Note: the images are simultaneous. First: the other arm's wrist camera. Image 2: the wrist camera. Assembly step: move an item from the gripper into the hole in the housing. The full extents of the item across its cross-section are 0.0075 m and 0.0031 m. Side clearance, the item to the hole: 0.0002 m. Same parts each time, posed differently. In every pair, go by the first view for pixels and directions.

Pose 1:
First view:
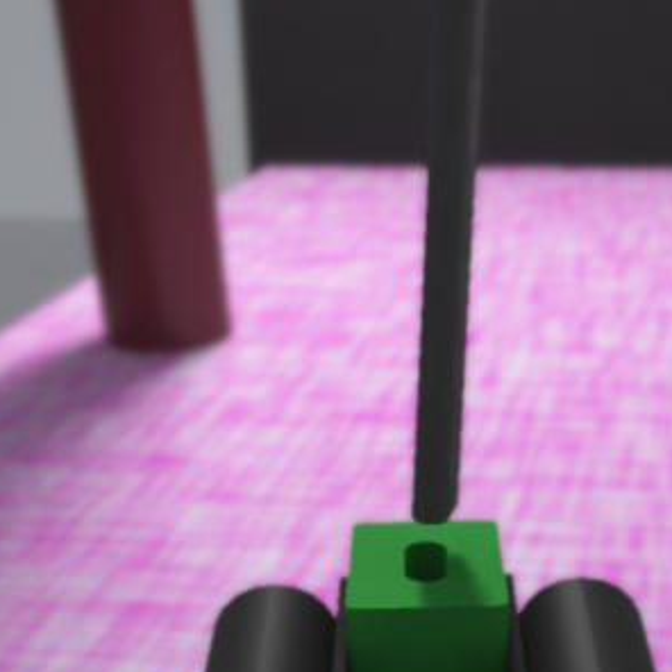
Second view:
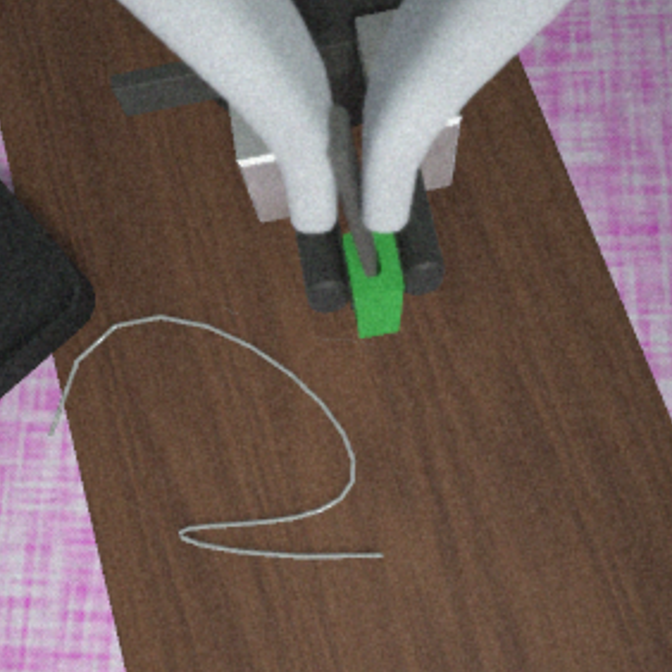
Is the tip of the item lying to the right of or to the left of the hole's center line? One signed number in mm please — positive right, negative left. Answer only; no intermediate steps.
0.8

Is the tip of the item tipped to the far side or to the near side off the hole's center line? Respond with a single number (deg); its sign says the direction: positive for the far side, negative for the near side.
-6

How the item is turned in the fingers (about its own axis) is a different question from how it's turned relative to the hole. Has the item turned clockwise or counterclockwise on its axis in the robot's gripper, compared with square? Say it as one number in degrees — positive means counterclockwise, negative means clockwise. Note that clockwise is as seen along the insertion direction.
-1

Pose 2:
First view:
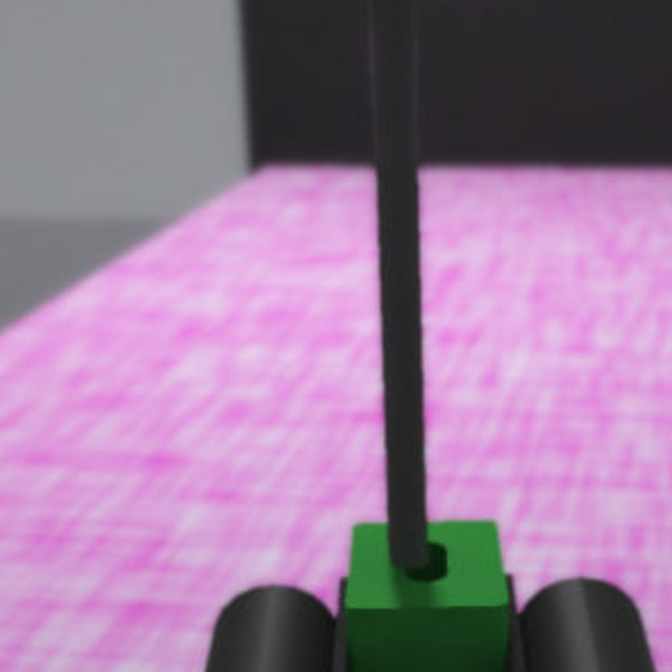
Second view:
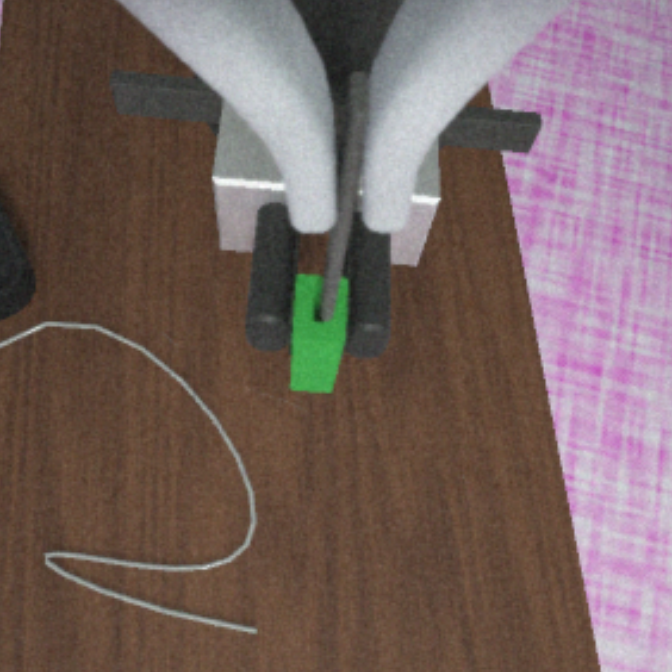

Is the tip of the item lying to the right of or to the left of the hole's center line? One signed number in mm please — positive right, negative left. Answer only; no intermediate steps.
-1.4

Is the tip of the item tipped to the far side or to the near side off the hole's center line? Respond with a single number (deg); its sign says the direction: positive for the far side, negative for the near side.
0

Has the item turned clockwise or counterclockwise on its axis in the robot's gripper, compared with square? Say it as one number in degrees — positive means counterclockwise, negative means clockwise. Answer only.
1
